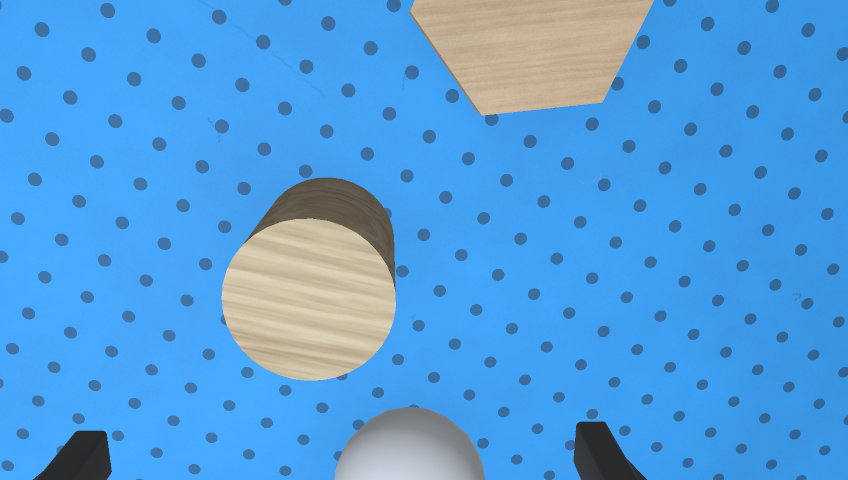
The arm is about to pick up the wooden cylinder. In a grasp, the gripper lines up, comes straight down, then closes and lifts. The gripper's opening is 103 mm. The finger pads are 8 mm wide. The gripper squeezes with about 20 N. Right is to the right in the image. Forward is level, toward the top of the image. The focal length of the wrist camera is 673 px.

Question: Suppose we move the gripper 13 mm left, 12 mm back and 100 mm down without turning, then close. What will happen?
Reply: It slips out as the fingers close.
